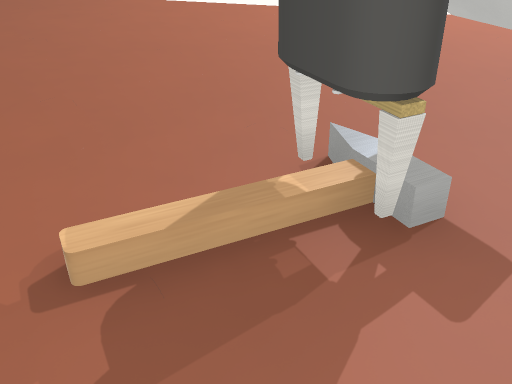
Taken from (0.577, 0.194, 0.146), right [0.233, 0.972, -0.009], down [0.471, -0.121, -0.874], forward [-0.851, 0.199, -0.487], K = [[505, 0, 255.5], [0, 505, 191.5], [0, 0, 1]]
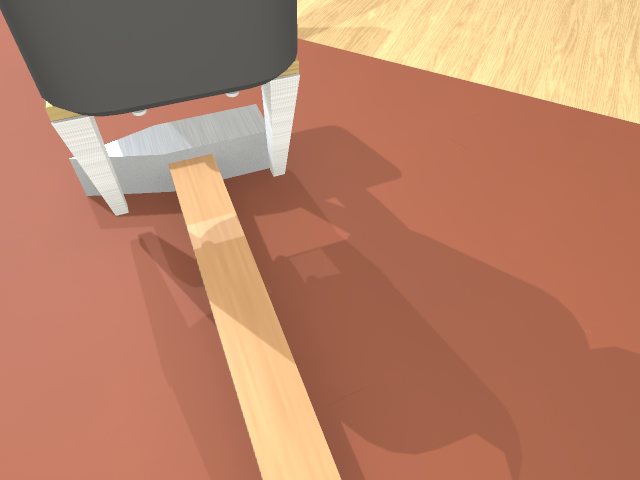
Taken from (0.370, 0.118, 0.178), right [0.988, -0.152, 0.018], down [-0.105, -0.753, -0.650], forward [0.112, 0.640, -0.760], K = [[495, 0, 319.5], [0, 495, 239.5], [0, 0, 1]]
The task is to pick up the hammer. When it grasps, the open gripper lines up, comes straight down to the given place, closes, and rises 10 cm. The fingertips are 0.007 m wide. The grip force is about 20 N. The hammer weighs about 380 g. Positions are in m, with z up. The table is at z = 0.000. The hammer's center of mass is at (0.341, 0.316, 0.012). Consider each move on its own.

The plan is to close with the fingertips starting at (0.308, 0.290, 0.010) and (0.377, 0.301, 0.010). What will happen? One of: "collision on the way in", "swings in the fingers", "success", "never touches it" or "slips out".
success

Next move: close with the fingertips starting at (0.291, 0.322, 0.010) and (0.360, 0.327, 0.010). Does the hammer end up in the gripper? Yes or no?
No

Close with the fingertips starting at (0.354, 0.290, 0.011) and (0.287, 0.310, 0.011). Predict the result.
A finger hits the hammer on the way in.

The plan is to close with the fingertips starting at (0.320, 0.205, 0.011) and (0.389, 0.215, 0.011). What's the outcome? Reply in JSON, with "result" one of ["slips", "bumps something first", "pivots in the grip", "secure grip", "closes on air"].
{"result": "pivots in the grip"}

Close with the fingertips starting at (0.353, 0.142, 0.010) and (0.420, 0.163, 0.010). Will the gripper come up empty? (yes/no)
yes

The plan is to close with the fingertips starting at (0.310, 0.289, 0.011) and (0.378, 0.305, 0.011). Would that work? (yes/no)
yes

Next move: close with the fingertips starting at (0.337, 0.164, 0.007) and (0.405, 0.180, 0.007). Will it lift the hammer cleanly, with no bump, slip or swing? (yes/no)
no

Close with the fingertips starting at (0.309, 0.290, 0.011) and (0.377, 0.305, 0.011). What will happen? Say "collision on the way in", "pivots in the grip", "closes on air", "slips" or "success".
success

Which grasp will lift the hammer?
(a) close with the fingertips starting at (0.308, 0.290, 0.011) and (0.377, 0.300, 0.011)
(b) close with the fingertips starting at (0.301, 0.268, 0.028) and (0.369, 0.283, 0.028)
(a)
